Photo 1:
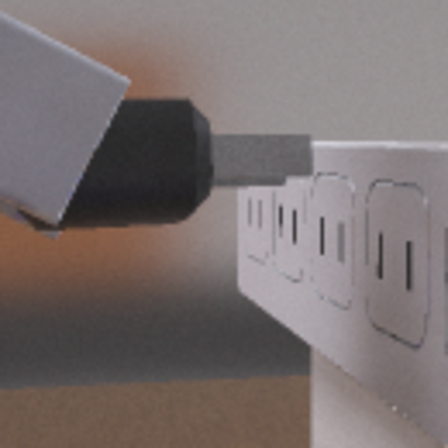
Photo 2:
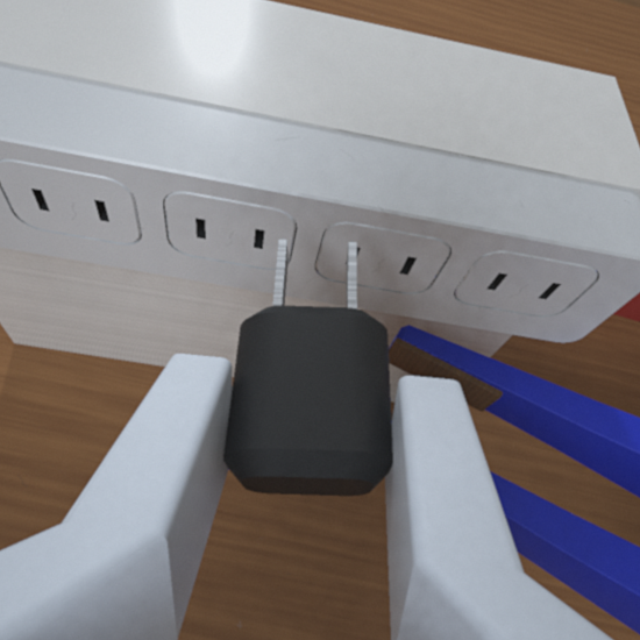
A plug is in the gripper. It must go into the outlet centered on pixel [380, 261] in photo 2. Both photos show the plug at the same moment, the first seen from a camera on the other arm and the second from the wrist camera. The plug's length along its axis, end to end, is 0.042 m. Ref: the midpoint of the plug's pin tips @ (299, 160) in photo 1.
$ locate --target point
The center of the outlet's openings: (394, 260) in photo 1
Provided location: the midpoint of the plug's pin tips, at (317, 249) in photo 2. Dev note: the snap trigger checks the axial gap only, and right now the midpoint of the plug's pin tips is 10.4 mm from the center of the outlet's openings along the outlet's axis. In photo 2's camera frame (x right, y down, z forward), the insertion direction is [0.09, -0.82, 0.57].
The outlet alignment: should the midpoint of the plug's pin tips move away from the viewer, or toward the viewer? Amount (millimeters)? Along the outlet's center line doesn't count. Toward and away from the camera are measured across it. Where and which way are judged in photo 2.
16.2 mm away
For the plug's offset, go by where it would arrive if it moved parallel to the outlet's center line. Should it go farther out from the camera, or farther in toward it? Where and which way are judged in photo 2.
Farther out from the camera, 16.2 mm.
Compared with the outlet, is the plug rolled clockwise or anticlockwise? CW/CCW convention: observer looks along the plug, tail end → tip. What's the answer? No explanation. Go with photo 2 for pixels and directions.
anticlockwise
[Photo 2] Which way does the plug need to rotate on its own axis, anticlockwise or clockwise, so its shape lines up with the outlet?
clockwise
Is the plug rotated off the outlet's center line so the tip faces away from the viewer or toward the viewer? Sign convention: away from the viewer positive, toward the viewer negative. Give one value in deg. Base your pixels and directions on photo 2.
-1
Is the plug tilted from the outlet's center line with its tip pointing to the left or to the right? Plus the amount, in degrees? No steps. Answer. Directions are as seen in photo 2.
4° left
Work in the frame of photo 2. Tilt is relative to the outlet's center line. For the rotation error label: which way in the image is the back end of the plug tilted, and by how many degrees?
Right, 4°
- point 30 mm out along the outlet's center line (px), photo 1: (185, 267)
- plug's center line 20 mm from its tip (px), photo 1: (170, 163)
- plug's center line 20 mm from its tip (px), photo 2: (313, 345)
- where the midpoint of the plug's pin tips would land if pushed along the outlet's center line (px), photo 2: (322, 207)
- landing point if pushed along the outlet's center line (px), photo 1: (364, 161)
